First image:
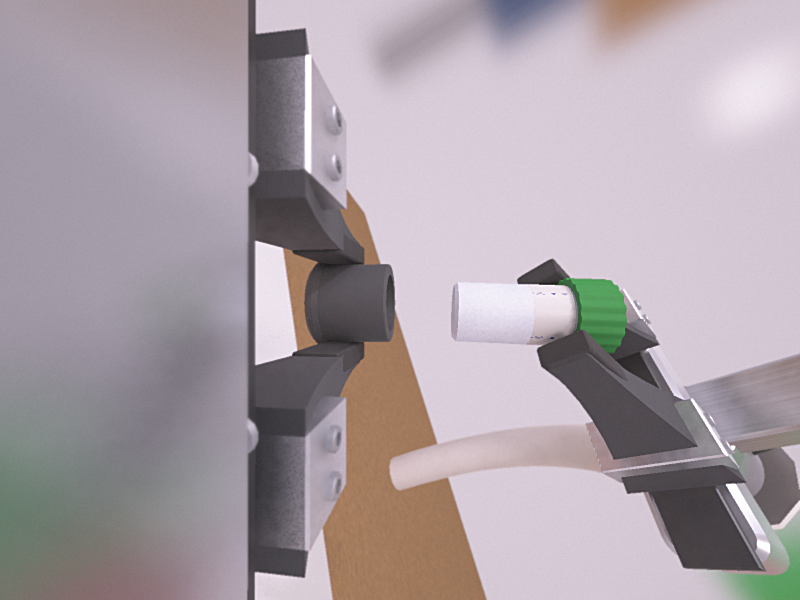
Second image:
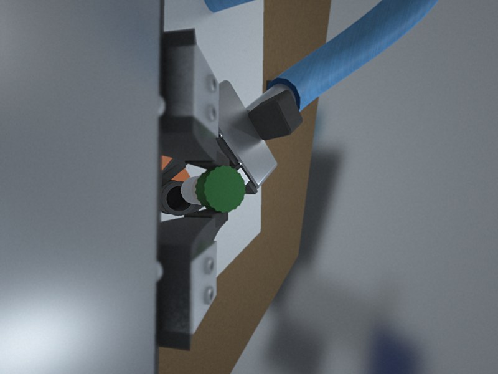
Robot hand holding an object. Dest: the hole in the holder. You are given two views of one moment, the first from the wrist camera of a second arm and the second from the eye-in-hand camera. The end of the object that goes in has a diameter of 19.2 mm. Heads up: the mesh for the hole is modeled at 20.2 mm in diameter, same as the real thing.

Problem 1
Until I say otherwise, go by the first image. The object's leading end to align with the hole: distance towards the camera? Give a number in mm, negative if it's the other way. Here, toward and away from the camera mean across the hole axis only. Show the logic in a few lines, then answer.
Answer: The first image: tip at (452, 311), hole at (390, 303)
The second image: tip at (194, 190), hole at (180, 198)
Let g be the gap along the axis, d the offset away from the first image's camera, and s the offset downward in the first image
s ≈ 2.8 mm
In the first image it looks 20.4 mm out along the axis: 0.99 g + 0.14 d = 20.4
In the second image it looks -7.0 mm across the axis (down is positive): 0.78 d - 0.62 s = -7.0
Solving: g = 21.6 mm, d = -6.7 mm
=> -6.7
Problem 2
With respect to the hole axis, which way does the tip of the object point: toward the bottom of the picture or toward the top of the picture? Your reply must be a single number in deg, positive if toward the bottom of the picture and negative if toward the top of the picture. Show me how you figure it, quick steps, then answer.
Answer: Tip at (452, 311)
30 mm back along its center line: (548, 315)
If it were straight, that would be at (548, 311)
The difference has a component of 3.4 px toward the bottom of the picture
At about 3.14 px/mm, that's 3.4 / 3.14 = 1.1 mm
Its rear end leans asin(1.1 / 30) = 2° that way, so its tip points toward the top of the picture
=> -2
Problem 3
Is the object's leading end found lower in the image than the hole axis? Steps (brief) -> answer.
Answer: Tip at (452, 311), hole at (390, 303)
Gap along the axis ≈ 21.6 mm
Pushed straight in, it lands at (387, 311)
Its miss has a component of 8.1 px toward the bottom of the picture
Scale that way ≈ 2.9 px/mm
Offset = 8.1 / 2.9 = 2.8 mm
=> yes
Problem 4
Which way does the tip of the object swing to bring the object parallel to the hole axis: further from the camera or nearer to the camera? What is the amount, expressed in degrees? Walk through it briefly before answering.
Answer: Tip at (452, 311)
30 mm back along its center line: (548, 315)
If it were straight, that would be at (548, 311)
The difference has a component of 0.0 px further from the camera
At about 1.22 px/mm, that's 0.0 / 1.22 = 0.0 mm
Its rear end leans asin(0.0 / 30) = 0° that way
=> 0 deg
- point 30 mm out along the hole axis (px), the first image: (476, 303)
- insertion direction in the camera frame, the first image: [-1.00, 0.00, 0.09]
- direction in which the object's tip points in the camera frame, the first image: [-1.00, -0.04, 0.09]
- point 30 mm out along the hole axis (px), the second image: (194, 200)
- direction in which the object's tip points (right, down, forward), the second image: [-0.60, 0.02, 0.80]
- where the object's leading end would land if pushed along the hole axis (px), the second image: (184, 190)
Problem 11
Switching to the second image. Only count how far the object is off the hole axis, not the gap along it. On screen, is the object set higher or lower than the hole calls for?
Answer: higher
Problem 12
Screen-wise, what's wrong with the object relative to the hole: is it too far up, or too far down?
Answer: It's too far up on the screen.
